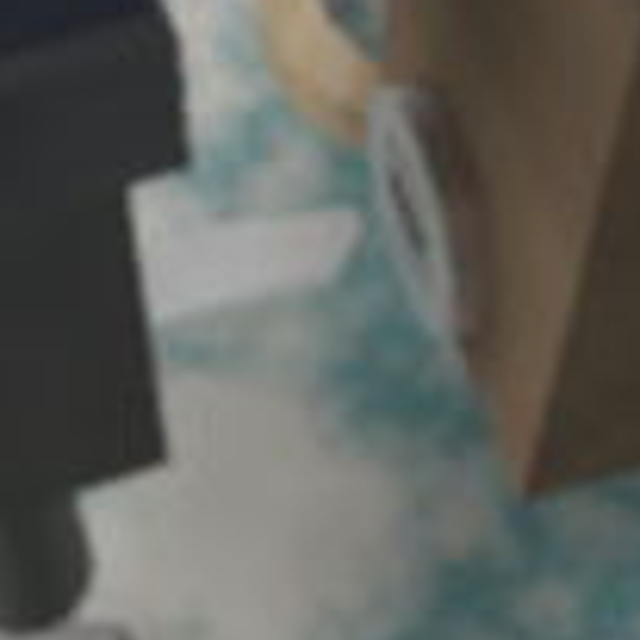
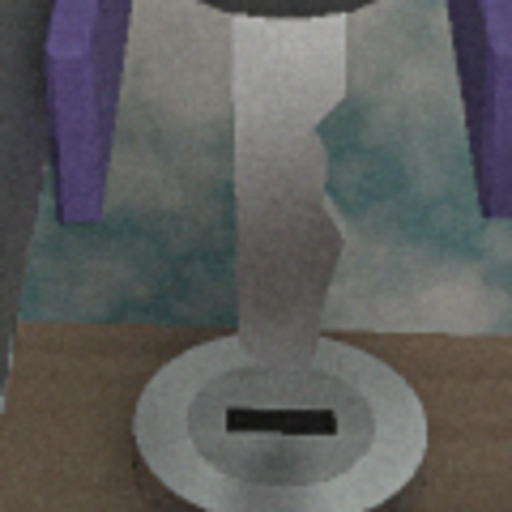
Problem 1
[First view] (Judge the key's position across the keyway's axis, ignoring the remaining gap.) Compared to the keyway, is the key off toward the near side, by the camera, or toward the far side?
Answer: Toward the far side, 1.0 mm.

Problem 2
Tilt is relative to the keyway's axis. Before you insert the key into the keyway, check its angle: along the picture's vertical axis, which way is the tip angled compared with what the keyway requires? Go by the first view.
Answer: Up

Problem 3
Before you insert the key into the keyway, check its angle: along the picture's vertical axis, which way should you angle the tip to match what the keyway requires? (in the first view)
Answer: Down

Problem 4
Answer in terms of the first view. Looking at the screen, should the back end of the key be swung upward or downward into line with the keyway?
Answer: upward
